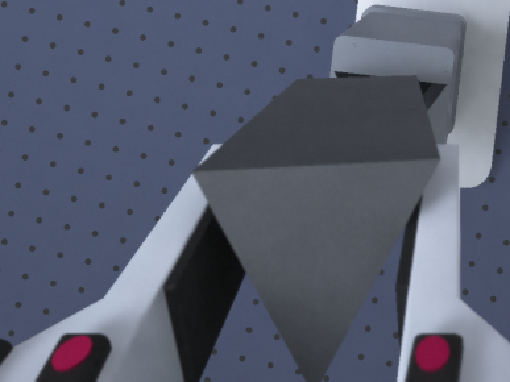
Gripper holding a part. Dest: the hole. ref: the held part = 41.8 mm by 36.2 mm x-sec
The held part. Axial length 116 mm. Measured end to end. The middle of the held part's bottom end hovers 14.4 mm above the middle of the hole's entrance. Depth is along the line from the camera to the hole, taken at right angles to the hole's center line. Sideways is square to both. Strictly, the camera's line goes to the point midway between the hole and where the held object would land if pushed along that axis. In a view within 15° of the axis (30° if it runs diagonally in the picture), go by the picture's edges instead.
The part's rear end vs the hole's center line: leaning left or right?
right

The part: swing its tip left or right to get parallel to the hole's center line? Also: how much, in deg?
right, 4°

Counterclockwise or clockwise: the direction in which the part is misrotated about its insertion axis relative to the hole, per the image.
counterclockwise

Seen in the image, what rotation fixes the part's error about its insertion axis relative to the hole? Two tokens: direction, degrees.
clockwise 7

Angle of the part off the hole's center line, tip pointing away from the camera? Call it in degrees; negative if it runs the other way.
11

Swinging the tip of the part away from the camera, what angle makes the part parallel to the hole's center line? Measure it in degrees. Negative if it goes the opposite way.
-11

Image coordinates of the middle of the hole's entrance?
(386, 110)

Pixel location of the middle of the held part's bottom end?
(357, 112)

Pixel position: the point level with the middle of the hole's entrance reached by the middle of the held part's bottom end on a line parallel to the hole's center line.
(365, 100)
